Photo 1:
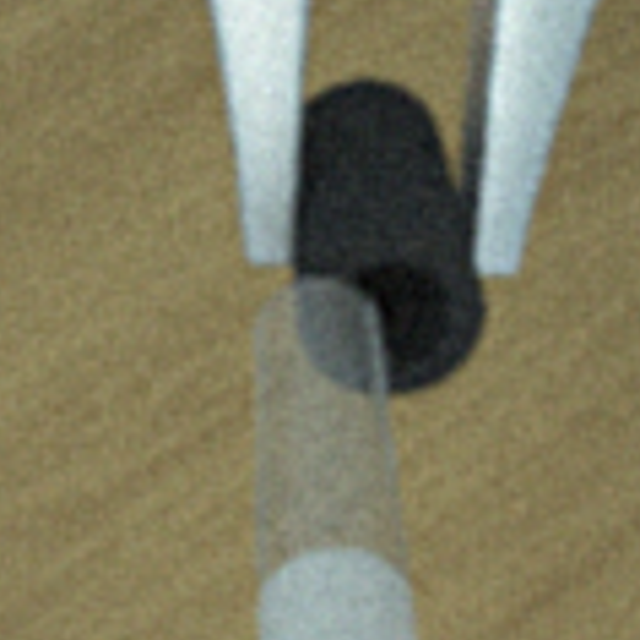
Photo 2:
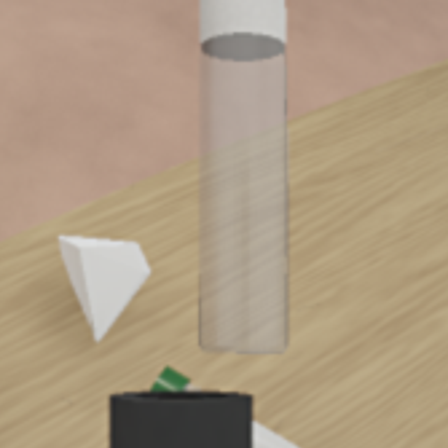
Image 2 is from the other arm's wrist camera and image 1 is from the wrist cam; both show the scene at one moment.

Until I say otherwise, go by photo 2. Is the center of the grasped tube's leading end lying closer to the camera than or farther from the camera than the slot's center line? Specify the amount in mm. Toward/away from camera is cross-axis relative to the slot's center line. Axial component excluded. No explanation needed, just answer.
Closer, 1.3 mm
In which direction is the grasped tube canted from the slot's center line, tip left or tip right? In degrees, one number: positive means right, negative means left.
-1
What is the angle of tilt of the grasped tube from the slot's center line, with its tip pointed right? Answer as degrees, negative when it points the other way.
-1
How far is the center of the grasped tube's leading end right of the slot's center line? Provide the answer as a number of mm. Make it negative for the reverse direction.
+8.4
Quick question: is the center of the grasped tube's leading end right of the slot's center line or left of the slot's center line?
Right
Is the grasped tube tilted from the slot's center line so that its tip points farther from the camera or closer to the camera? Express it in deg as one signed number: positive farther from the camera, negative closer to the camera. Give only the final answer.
-1
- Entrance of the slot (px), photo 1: (392, 316)
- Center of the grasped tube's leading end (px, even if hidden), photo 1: (316, 326)
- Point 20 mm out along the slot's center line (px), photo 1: (410, 425)
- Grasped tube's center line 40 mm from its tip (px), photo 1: (334, 588)
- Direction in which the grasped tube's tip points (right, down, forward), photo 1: [-0.01, -0.56, 0.83]
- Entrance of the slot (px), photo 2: (181, 395)
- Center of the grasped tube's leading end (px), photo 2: (243, 352)
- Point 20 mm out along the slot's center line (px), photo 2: (181, 248)
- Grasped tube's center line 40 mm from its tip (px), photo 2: (243, 64)
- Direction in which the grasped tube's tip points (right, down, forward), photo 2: [-0.01, 1.00, -0.02]
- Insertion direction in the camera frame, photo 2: [0.00, 1.00, 0.00]
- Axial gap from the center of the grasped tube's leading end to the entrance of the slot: 5.8 mm
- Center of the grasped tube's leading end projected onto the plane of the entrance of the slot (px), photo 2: (243, 396)
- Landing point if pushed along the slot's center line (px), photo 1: (313, 297)
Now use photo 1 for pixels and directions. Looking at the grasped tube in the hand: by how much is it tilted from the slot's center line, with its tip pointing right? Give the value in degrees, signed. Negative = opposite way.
+1
